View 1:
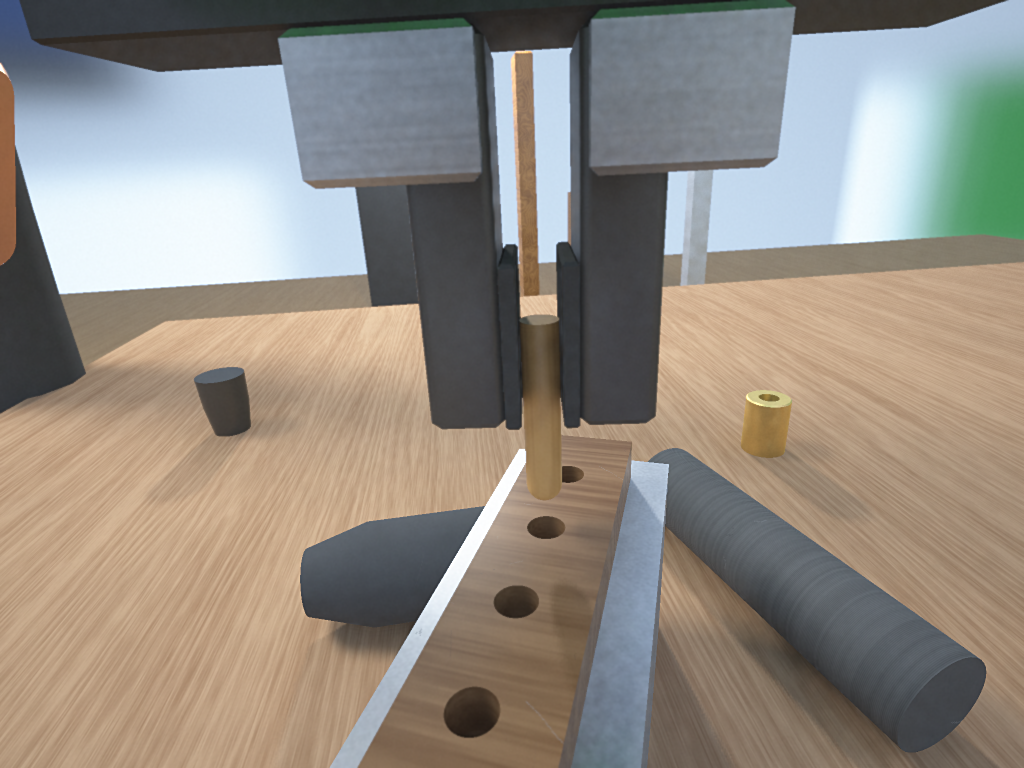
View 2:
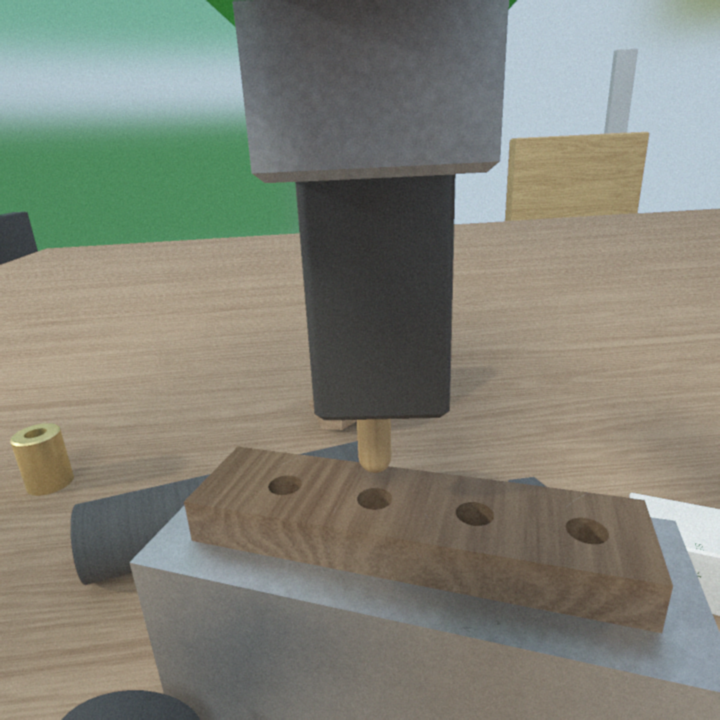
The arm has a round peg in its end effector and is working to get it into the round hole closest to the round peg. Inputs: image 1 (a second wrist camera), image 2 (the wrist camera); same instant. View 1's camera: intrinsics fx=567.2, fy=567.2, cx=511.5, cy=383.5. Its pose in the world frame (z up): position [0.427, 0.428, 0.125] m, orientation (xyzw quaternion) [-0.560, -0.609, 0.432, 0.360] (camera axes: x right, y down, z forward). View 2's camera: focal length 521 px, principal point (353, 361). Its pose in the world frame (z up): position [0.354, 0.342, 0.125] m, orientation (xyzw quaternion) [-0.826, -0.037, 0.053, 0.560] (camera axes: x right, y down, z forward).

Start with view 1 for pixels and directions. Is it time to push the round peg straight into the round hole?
Yes. It's lined up and straight, so guide it straight in.
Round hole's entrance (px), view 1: (546, 527)
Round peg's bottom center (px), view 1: (544, 497)
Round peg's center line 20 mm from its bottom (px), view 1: (541, 386)
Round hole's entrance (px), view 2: (374, 498)
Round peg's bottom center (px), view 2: (375, 469)
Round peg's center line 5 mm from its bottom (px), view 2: (374, 445)
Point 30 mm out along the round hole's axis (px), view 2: (368, 346)
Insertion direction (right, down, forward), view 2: [0.05, 0.93, 0.37]
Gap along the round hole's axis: 6.3 mm
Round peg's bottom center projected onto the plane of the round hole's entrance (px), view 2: (376, 498)
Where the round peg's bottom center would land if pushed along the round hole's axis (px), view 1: (545, 528)
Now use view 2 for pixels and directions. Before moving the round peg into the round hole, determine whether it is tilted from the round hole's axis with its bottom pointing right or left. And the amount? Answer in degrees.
0°
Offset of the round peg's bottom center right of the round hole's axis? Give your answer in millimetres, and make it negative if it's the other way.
+0.3
